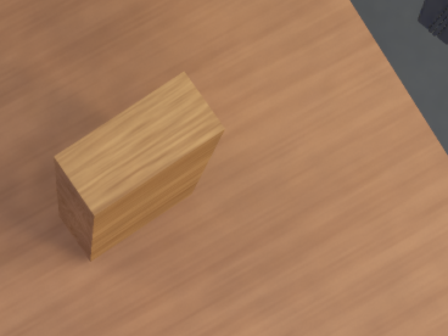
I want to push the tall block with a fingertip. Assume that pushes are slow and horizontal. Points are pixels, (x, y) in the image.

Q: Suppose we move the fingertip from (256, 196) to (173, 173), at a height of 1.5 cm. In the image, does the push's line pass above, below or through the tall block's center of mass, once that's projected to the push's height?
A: Above it

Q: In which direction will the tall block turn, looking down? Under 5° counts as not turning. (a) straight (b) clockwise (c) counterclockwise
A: c
